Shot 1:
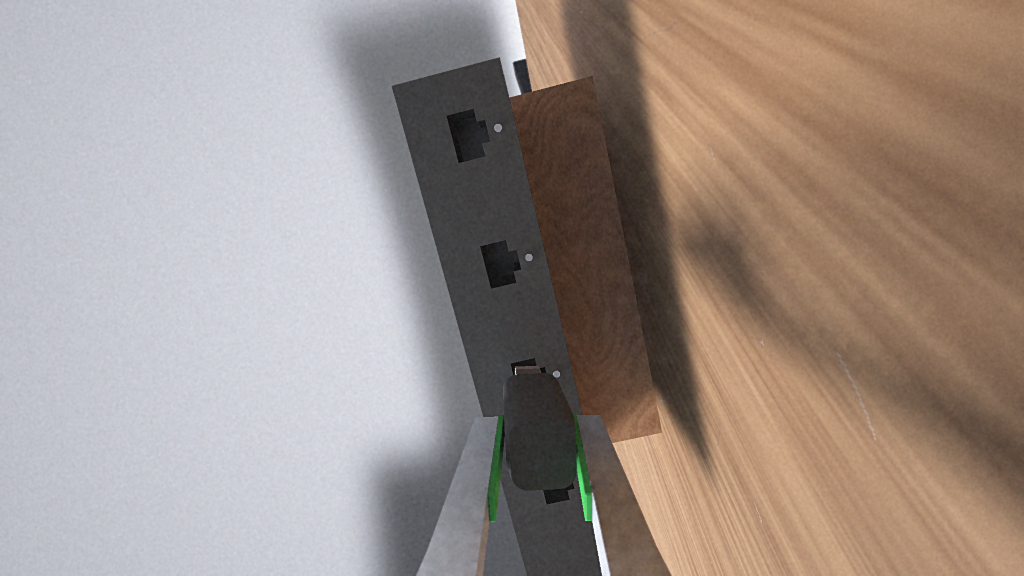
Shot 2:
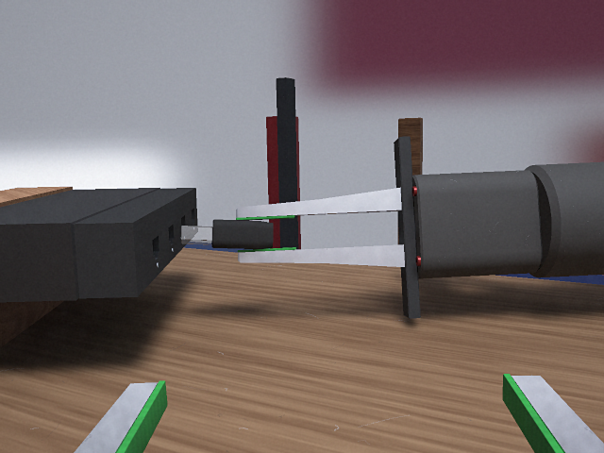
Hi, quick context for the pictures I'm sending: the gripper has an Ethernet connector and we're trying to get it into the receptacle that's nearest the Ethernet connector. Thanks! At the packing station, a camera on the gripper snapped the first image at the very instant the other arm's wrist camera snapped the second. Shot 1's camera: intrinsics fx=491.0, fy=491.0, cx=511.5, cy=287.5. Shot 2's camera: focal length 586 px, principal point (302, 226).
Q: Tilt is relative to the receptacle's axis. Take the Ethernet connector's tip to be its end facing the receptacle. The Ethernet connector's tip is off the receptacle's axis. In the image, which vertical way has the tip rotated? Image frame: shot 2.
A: Up
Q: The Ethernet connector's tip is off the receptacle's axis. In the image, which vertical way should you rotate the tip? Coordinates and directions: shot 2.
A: Down
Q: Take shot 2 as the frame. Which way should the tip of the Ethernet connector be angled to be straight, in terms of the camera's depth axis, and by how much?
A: Away from the camera, 7°
